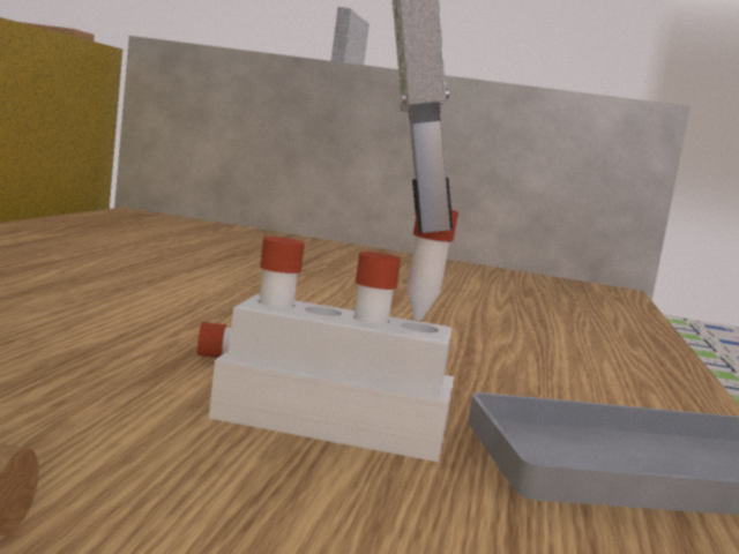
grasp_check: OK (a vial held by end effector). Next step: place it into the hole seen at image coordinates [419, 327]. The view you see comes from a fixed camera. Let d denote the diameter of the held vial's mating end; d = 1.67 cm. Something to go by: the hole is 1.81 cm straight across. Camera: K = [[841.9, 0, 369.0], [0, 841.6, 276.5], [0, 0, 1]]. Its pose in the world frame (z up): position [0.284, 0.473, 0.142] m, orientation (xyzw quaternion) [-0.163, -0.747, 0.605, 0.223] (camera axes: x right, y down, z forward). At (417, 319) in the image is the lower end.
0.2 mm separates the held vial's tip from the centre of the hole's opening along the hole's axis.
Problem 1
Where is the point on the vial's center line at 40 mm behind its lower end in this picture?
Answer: (432, 240)

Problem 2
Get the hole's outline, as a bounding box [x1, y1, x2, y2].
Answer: [401, 322, 438, 332]

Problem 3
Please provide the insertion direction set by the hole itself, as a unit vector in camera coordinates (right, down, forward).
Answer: [-0.14, 0.98, 0.17]

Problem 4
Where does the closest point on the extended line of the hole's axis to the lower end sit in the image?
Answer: (419, 327)

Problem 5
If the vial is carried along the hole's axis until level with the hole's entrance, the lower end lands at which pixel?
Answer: (417, 319)

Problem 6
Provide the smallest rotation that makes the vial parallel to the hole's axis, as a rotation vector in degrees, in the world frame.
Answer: [3, 0, 0]

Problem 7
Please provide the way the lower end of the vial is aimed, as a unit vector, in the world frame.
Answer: [0.01, -0.04, -1.00]

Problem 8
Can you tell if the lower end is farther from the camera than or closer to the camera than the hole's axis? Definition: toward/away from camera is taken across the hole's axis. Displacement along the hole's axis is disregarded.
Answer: Farther

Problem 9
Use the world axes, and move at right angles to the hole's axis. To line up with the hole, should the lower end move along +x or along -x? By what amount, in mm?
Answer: +x, 9 mm

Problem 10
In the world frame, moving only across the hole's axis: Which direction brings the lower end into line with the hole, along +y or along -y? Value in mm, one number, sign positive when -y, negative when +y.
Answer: -15

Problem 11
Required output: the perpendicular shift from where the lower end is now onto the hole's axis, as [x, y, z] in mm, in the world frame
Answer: [8.9, 14.6, 0.0]
